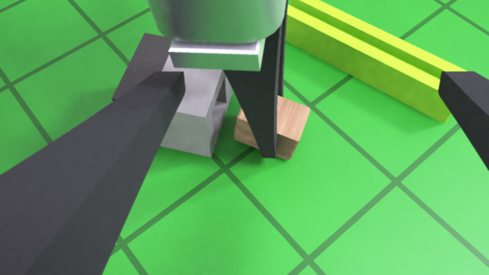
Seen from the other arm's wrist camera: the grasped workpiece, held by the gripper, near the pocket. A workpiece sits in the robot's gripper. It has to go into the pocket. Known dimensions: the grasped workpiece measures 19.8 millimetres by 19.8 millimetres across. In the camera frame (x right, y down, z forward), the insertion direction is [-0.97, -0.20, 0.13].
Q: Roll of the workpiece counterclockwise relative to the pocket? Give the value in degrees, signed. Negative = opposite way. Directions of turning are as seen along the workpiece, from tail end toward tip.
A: 0
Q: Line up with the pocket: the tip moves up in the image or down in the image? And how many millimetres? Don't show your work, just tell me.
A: 0.0 mm
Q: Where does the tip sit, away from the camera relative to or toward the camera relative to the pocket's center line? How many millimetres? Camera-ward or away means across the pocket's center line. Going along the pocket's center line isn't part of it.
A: Can't tell exactly from this view: probably between 3.0 mm toward and 8.0 mm away. A closer look or another angle would help.
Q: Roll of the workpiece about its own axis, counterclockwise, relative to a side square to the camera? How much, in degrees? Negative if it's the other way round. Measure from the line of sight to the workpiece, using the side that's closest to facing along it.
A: -33
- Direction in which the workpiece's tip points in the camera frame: [-0.93, -0.36, 0.09]
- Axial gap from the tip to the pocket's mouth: 10.8 mm
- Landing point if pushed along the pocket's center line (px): (220, 108)
